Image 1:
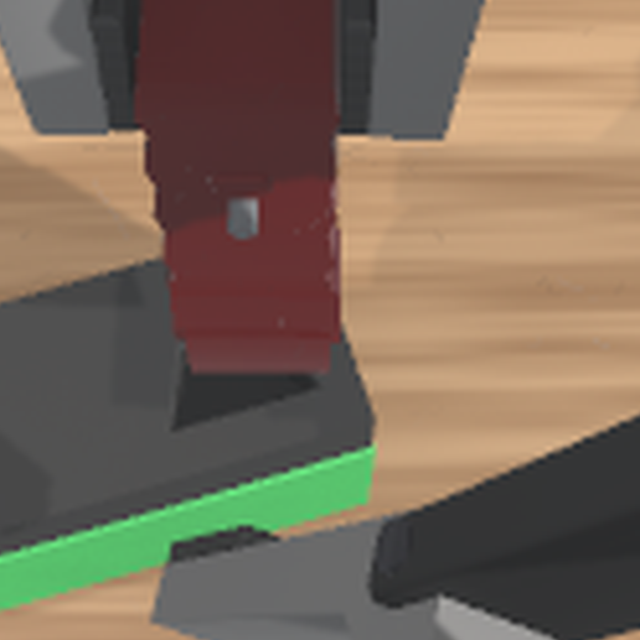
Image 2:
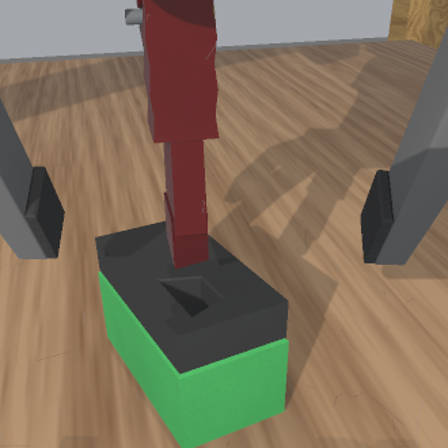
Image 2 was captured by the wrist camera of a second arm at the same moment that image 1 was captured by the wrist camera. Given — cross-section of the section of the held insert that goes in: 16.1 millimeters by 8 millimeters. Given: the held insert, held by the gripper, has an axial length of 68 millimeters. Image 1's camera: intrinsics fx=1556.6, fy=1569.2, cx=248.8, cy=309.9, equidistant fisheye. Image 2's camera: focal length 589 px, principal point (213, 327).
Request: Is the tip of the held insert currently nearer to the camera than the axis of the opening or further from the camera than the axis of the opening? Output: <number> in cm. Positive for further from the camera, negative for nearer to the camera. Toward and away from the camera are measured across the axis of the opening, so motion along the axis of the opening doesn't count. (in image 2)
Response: -0.4
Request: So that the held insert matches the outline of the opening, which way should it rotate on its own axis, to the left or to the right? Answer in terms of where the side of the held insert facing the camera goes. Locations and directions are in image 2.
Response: right
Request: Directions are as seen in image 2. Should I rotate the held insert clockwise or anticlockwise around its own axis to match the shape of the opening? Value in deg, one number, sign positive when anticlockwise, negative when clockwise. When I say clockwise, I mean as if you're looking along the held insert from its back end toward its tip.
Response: 18
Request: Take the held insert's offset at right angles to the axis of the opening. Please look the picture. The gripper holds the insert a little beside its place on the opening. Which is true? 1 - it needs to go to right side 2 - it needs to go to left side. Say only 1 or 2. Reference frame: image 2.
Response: 1
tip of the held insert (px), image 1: (260, 342)
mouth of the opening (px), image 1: (233, 371)
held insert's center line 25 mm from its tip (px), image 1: (254, 251)
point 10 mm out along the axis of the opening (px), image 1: (230, 341)
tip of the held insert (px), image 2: (188, 252)
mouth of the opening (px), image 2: (193, 291)
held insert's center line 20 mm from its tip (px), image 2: (183, 166)
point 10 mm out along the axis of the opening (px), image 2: (191, 255)
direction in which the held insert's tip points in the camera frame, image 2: [0.02, 0.82, 0.56]
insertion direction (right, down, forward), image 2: [0.02, 0.82, 0.57]
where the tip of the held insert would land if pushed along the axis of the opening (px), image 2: (190, 300)
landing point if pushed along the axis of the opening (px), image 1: (262, 381)
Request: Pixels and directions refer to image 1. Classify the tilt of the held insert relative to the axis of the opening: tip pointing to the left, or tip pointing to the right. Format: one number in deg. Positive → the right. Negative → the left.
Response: 1
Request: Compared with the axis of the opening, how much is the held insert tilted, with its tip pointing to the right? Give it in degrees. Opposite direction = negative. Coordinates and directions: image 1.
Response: 1
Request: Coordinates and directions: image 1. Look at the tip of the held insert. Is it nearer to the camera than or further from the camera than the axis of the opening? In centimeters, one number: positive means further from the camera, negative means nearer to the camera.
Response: -0.2
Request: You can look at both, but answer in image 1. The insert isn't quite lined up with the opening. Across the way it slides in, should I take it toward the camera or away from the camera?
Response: away
